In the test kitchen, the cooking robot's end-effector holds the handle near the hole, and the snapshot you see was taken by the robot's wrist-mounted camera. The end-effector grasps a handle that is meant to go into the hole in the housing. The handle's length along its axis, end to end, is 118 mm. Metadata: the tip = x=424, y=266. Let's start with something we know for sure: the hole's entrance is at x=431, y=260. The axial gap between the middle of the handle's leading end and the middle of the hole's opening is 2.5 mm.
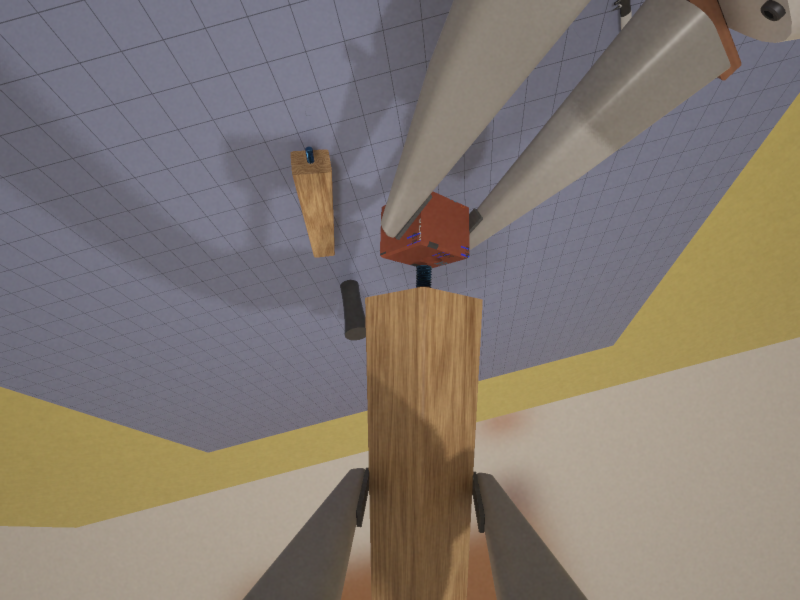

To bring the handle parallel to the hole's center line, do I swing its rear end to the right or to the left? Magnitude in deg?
0°
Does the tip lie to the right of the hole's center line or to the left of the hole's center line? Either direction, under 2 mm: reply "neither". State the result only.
Left
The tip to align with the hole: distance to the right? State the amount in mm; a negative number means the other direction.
2.6
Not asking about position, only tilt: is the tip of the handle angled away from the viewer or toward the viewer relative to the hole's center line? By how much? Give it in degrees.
1° toward
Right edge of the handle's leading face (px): x=431, y=266
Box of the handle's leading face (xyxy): [416, 264, 431, 268]
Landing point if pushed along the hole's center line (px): x=424, y=260
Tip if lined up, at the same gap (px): x=431, y=266
